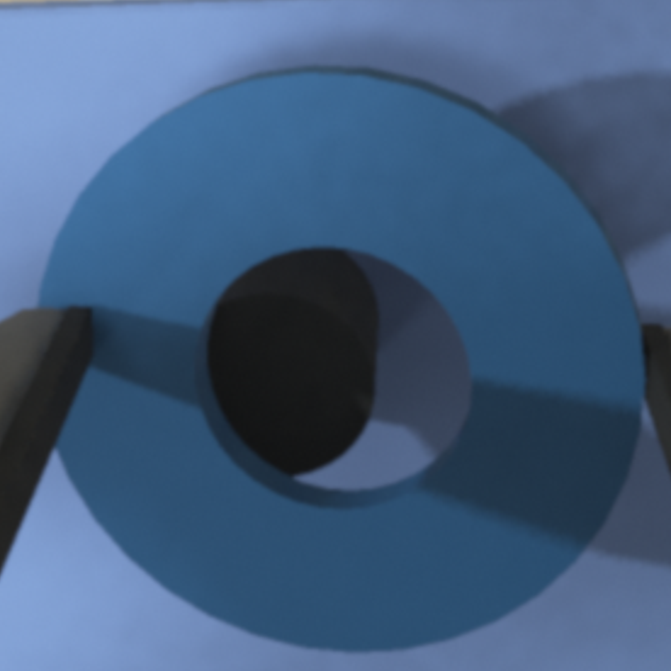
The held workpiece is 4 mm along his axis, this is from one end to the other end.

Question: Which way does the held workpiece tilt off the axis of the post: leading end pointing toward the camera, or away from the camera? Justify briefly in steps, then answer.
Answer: If it were straight, the held workpiece would be seen about 25° from end-on
It's seen about 23° from end-on
Its tail end leans 25 - 23 = 2° toward the camera, so its leading end points away from the camera
So: Away
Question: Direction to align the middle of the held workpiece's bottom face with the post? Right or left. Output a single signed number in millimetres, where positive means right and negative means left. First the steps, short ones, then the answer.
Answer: Leading end at (339, 365), post at (272, 388)
Gap along the axis ≈ 6.4 mm
Pushed straight on, it lands at (342, 337)
Its miss has a component of 61.8 px right
Scale that way ≈ 10.04 px/mm
Offset = 61.8 / 10.04 = 6.2 mm
So: -6.2
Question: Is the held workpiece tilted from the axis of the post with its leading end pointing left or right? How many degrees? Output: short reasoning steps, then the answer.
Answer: Leading end at (339, 365)
10 mm back along its center line: (319, 404)
If it were straight, that would be at (334, 413)
The difference has a component of 16.1 px left
At about 11.22 px/mm, that's 16.1 / 11.22 = 1.4 mm
Its tail end leans asin(1.4 / 10) = 8° that way, so its leading end points right
So: Right, 8°
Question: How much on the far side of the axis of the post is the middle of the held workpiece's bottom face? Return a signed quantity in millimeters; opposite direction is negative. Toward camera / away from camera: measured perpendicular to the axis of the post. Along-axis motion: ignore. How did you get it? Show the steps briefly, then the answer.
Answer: Leading end at (339, 365), post at (272, 388)
Gap along the axis ≈ 6.4 mm
Pushed straight on, it lands at (342, 337)
Its miss has a component of 60.7 px toward the camera
Scale that way ≈ 9.06 px/mm
Offset = 60.7 / 9.06 = 6.7 mm
So: -6.7
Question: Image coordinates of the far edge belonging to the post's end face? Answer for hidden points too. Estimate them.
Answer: (259, 477)
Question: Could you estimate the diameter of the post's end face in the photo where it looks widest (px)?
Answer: 206 px
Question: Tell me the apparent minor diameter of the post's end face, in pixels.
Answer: 183 px
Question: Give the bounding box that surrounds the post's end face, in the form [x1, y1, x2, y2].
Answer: [169, 293, 374, 478]
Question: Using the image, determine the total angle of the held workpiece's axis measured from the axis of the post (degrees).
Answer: 9°
